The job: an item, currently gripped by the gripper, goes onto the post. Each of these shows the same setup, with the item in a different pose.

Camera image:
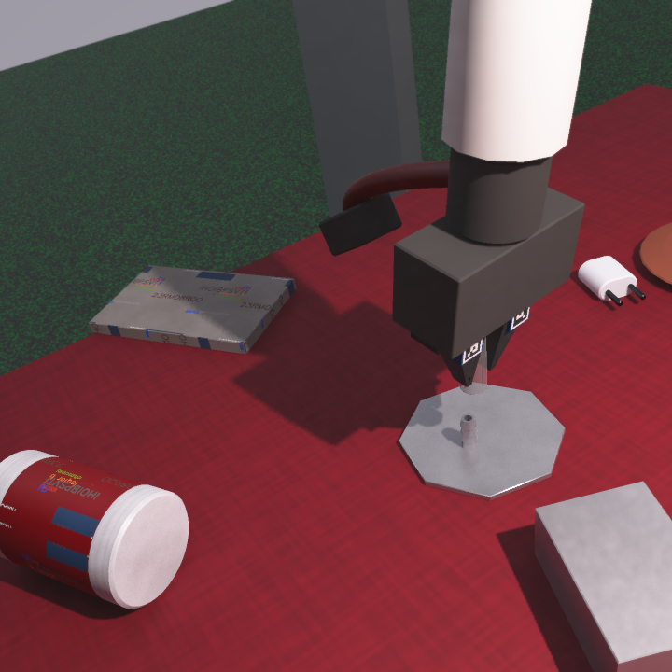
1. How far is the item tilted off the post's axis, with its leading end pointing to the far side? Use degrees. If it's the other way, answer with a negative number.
-1.9
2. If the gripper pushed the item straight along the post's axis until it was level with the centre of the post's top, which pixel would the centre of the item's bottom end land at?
[475, 419]

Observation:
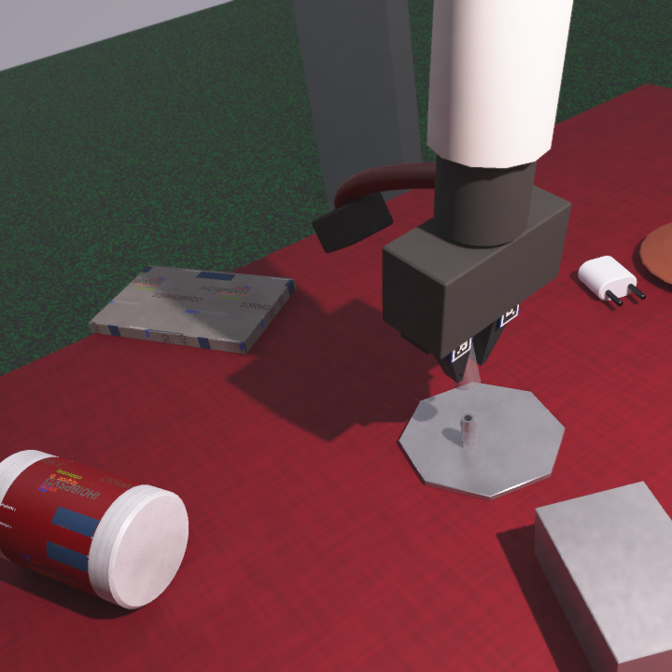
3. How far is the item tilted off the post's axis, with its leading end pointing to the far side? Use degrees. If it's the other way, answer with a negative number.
-12.2
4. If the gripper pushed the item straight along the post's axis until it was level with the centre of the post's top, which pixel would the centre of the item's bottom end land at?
[469, 413]

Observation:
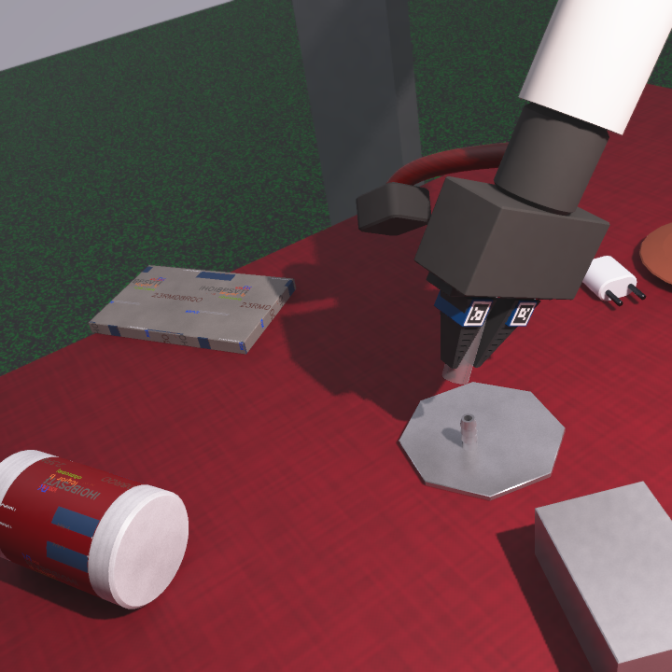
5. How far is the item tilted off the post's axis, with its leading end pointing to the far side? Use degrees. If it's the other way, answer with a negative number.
-21.7
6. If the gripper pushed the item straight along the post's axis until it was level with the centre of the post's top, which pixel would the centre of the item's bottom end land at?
[457, 415]
